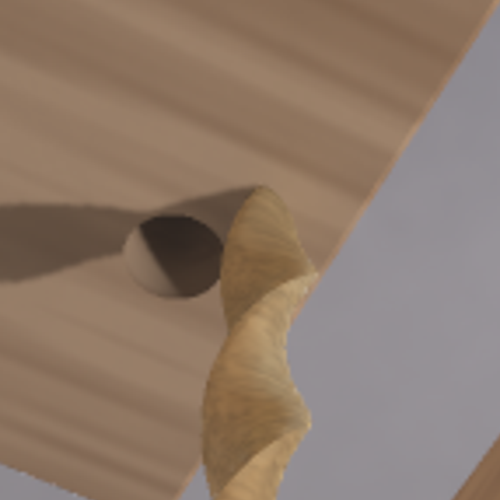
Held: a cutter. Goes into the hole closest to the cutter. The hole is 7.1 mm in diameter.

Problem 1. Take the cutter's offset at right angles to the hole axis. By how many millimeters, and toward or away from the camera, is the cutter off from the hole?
3.9 mm toward the camera.
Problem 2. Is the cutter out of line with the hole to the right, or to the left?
right
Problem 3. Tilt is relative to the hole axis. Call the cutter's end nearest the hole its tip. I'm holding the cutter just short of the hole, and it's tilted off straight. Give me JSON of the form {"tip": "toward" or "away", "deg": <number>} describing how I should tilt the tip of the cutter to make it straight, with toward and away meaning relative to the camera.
{"tip": "toward", "deg": 3}
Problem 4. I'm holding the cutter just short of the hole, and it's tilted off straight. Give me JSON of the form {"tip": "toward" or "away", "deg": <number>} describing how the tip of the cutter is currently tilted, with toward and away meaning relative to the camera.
{"tip": "away", "deg": 3}
